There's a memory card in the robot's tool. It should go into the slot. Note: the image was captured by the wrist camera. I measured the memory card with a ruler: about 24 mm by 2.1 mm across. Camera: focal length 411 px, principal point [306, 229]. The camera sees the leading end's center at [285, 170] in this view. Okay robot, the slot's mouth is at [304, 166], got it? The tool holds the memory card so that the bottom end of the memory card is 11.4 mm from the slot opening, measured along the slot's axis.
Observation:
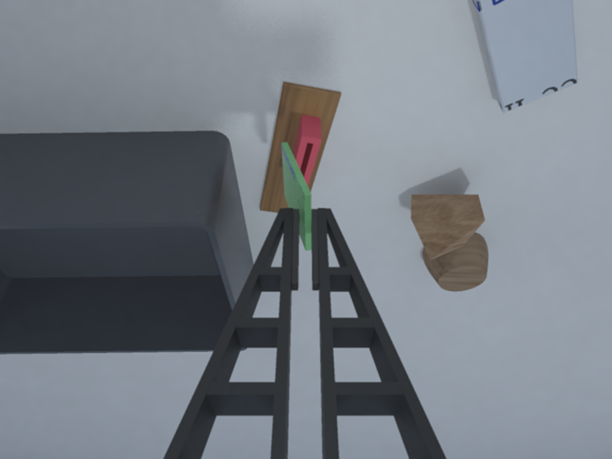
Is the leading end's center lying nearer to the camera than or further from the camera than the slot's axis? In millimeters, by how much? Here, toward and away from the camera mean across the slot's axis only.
Nearer, 8 mm

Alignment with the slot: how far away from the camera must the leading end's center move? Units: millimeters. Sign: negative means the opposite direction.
8

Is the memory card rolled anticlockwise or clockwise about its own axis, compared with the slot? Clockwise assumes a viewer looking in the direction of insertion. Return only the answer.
Anticlockwise

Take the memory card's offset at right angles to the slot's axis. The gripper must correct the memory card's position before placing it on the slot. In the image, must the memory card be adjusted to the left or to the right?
To the right

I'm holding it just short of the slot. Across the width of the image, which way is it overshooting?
To the left.

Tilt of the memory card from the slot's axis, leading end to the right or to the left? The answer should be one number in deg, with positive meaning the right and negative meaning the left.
-15

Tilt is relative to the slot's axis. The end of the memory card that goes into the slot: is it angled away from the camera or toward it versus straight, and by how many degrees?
Away from the camera, 9°

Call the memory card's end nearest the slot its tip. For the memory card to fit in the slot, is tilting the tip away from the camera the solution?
No
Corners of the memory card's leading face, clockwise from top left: [281, 142], [286, 141], [289, 195], [284, 196]
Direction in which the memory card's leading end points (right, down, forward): [-0.26, -0.65, 0.72]
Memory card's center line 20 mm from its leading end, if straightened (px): [284, 209]
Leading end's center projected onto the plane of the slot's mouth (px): [286, 150]
